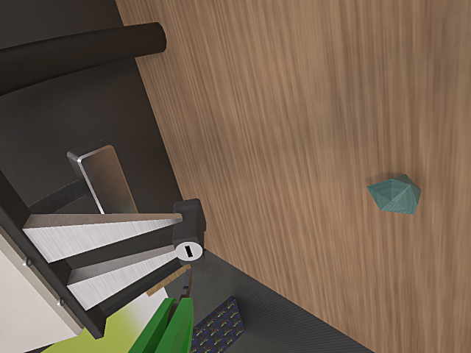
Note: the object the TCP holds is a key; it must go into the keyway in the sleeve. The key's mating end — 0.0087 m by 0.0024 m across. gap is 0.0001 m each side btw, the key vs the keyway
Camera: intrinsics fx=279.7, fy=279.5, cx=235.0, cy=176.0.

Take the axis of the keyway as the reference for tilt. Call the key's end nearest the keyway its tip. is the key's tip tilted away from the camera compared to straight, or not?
yes
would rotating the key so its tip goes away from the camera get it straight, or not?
no
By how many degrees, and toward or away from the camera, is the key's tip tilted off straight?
5 degrees, away from the camera.
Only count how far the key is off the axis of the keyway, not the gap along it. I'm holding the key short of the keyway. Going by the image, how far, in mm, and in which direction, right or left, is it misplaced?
0.9 mm, right
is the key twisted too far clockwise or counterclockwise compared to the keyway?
clockwise
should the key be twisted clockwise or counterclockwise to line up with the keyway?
counterclockwise
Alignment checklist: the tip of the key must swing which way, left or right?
left
